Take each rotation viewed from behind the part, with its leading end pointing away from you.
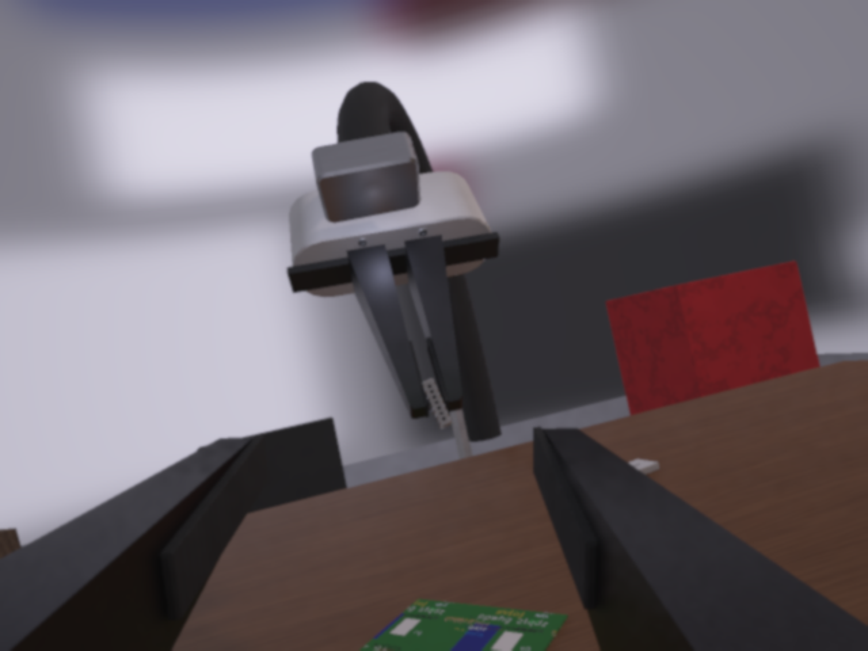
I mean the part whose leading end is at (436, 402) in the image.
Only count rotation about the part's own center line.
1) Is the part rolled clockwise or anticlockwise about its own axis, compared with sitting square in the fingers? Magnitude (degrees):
12° clockwise

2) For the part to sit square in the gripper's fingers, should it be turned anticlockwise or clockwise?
Anticlockwise
